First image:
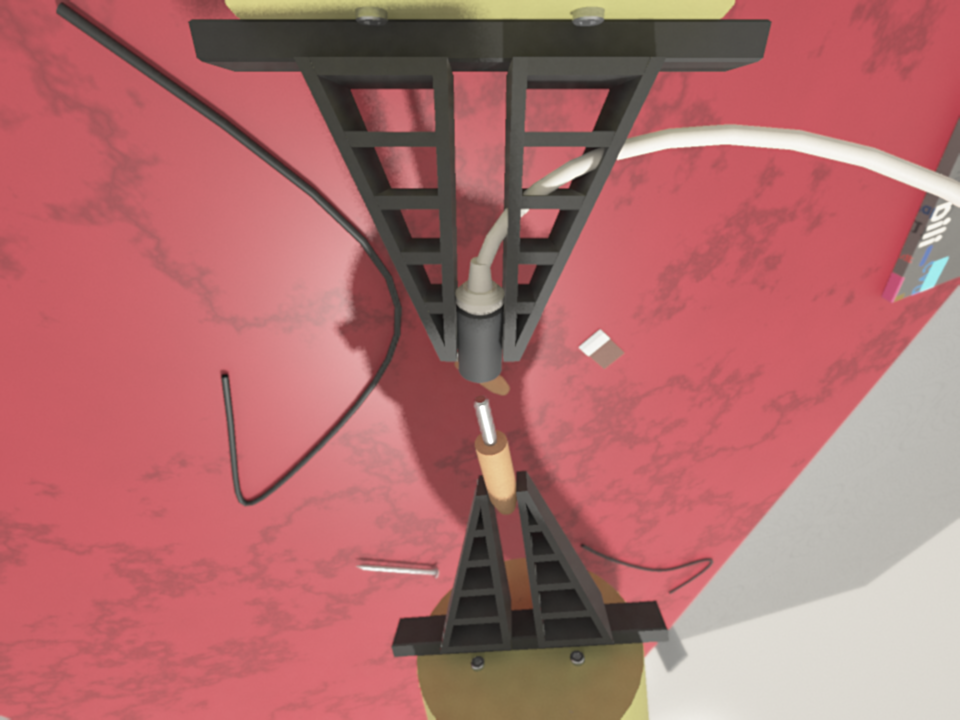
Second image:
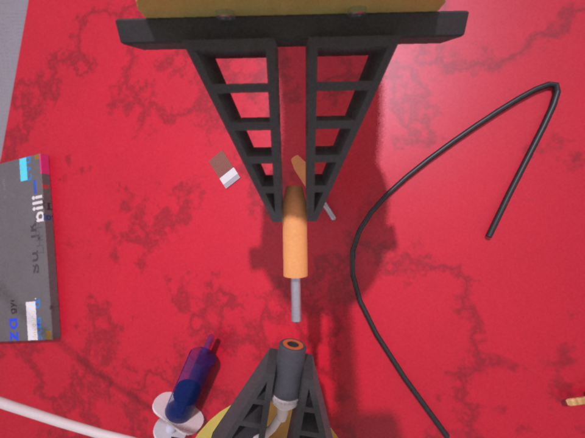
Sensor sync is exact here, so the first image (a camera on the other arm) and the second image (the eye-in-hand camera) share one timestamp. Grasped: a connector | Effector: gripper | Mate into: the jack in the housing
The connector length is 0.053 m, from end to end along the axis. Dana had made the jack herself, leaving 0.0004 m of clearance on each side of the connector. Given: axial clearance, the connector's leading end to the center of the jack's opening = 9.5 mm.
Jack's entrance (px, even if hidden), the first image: (479, 369)
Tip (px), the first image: (480, 399)
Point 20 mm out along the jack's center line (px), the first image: (479, 422)
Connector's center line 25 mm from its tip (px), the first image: (494, 457)
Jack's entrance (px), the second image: (293, 344)
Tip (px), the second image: (296, 321)
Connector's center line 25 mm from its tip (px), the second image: (295, 257)
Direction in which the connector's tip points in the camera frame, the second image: [0.02, 1.00, 0.01]
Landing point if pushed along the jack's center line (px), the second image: (292, 345)
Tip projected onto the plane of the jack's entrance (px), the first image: (480, 372)
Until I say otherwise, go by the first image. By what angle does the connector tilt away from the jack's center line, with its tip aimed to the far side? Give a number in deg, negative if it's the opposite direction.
-0.6
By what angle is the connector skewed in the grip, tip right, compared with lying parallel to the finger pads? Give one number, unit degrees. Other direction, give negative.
0.0
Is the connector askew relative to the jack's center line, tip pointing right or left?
Left
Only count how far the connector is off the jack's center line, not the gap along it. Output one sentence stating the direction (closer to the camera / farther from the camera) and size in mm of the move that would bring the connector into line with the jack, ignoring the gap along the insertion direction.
Move it 1.1 mm farther from the camera.
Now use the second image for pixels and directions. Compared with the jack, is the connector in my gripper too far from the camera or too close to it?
It's too close to the camera.
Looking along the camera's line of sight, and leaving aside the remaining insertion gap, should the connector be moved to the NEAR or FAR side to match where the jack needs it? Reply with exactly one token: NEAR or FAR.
FAR
